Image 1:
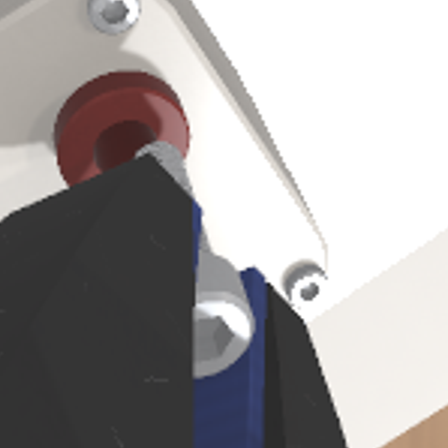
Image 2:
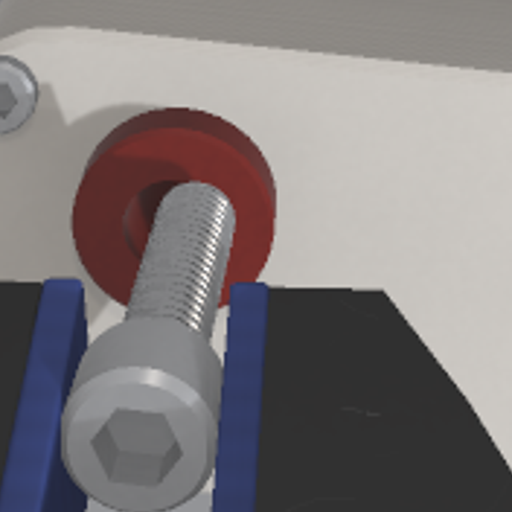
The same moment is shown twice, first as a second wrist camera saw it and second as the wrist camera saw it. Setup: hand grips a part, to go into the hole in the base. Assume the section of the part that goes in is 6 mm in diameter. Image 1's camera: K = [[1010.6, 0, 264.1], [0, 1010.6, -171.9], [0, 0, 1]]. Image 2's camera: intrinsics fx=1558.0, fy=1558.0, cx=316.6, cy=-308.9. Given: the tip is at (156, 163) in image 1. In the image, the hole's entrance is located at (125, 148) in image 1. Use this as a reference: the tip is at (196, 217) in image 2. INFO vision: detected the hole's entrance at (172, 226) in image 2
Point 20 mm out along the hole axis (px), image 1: (159, 268)
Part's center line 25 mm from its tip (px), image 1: (200, 323)
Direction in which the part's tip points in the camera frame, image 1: [-0.26, -0.28, 0.93]
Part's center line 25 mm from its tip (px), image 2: (142, 426)
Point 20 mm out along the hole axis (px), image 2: (139, 377)
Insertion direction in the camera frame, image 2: [0.01, -0.14, 0.99]
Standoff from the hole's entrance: 3.0 mm
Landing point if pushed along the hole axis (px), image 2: (200, 198)
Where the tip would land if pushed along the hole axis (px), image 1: (151, 147)
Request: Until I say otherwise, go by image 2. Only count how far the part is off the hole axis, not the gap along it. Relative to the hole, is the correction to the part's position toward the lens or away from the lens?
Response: Away from the lens
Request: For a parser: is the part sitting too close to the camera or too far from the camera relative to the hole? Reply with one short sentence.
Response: It is too close to the camera.
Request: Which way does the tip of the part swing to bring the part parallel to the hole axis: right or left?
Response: Left
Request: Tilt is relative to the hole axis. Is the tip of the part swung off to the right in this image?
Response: Yes.
